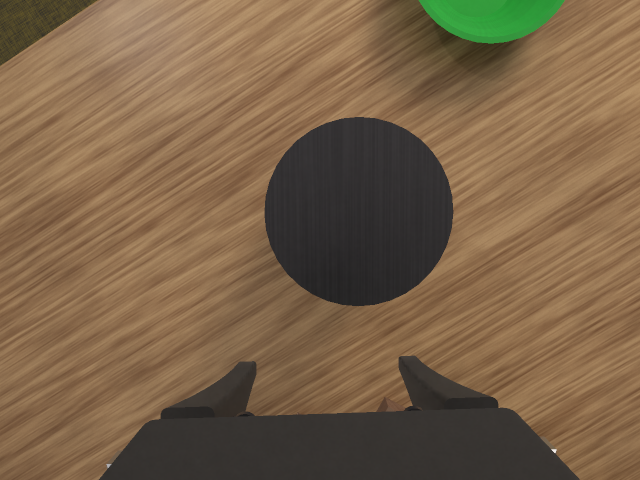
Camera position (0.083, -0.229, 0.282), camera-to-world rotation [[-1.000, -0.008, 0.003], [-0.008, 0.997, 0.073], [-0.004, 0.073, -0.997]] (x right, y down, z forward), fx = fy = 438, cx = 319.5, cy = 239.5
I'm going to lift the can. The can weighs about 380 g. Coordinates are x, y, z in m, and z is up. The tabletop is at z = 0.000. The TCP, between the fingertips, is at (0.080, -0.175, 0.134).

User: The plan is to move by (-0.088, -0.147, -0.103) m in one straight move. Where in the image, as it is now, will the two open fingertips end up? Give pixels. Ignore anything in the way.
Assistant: (442, 43) and (531, 40)

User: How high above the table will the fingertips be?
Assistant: 0.031 m

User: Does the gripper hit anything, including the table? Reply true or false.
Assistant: true

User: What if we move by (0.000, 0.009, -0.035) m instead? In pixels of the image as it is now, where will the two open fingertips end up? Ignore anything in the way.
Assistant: (268, 359) and (383, 355)

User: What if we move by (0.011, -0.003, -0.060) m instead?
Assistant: (252, 317) and (353, 313)

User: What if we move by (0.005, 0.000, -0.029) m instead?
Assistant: (255, 341) and (374, 337)

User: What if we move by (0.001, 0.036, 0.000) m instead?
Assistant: (254, 467) and (393, 462)
